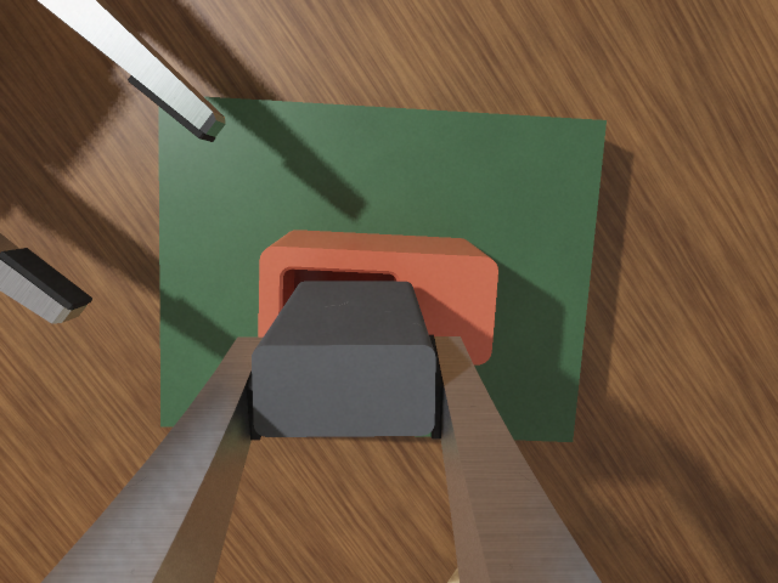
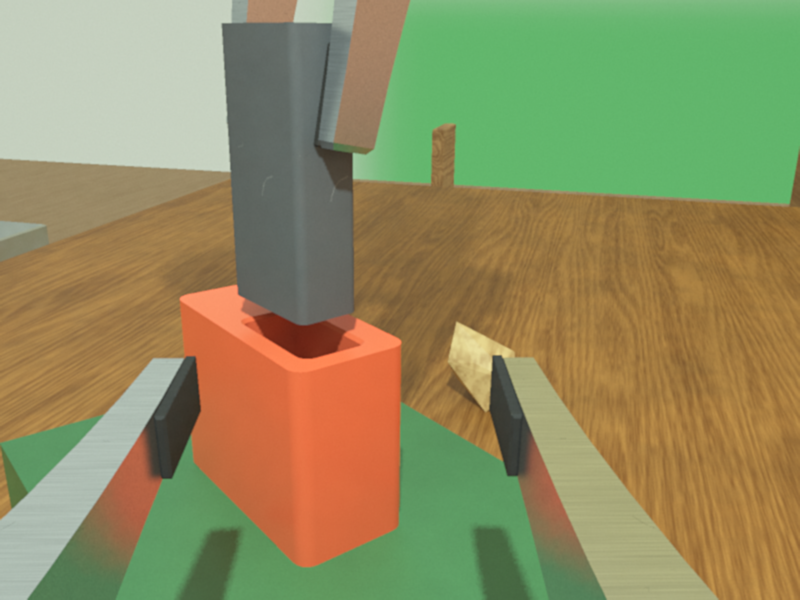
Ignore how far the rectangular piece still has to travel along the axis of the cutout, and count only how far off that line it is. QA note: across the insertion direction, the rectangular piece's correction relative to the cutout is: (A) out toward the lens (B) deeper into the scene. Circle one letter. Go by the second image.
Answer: A
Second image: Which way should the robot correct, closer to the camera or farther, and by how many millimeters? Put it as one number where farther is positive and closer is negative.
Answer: -5.2 mm
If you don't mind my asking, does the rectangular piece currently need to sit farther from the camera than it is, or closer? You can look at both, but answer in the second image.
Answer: closer
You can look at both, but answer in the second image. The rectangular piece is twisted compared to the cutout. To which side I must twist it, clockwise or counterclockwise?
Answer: Clockwise
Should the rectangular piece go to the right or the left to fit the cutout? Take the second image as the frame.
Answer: It should go to the right.
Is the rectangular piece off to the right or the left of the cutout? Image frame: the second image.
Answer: It's off to the left.
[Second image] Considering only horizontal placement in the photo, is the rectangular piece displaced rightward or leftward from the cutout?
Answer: It's displaced leftward.
